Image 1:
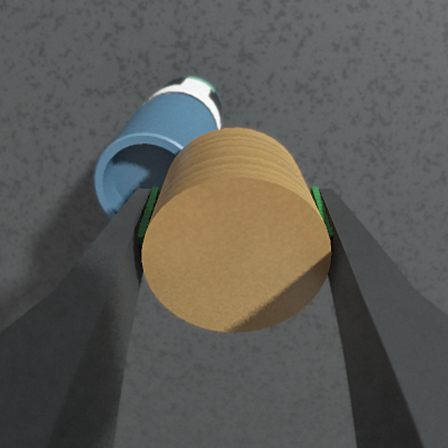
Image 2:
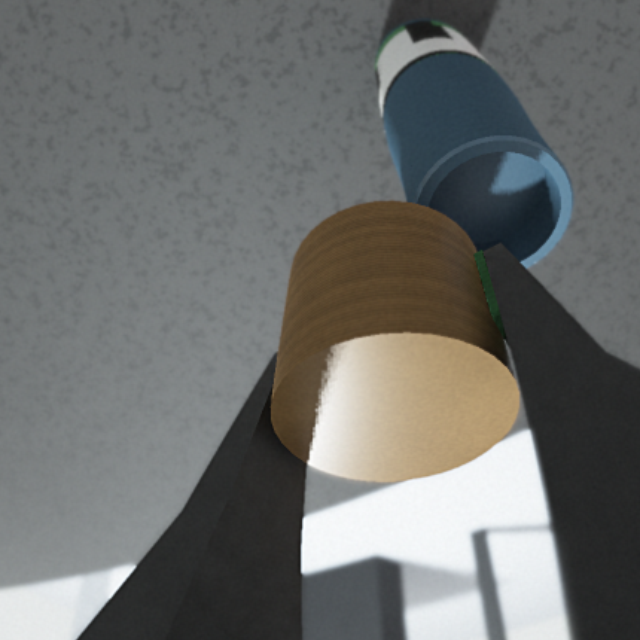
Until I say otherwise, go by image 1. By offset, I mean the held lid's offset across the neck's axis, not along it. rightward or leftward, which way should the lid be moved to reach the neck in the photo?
leftward

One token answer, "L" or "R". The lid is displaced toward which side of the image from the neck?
R

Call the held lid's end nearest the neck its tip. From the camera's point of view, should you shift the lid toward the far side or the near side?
The far side
